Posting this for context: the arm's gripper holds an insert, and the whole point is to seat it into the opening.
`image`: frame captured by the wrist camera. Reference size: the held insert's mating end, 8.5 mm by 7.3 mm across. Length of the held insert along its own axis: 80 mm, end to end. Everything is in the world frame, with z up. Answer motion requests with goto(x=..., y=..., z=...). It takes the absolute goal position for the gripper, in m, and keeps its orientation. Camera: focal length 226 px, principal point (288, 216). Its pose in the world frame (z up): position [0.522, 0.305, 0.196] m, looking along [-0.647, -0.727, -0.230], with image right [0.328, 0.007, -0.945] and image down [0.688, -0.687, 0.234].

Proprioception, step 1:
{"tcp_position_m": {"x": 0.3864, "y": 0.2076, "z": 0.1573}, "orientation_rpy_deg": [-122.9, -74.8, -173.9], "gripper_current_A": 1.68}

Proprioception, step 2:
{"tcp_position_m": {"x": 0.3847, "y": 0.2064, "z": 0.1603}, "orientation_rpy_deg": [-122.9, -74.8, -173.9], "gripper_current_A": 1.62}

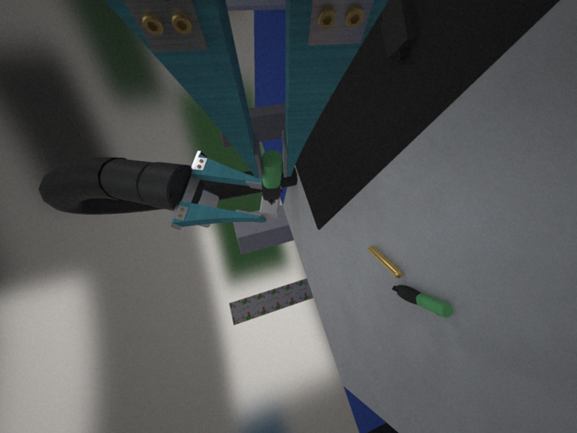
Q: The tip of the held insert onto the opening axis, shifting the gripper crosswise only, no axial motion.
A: goto(x=0.3821, y=0.2079, z=0.1584)
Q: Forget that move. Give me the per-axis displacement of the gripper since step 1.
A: {"x": -0.0017, "y": -0.0012, "z": 0.0030}
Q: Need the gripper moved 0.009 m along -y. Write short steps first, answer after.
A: Now at {"x": 0.3847, "y": 0.2064, "z": 0.1603}
Move by {"x": 0.0000, "y": -0.0090, "z": 0.0000}
x: 0.3847 + 0.0000 = 0.3847
y: 0.2064 - 0.0090 = 0.1974
z: 0.1603 + 0.0000 = 0.1603
Answer: goto(x=0.3847, y=0.1974, z=0.1603)
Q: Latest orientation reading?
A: [-122.9, -74.8, -173.9]
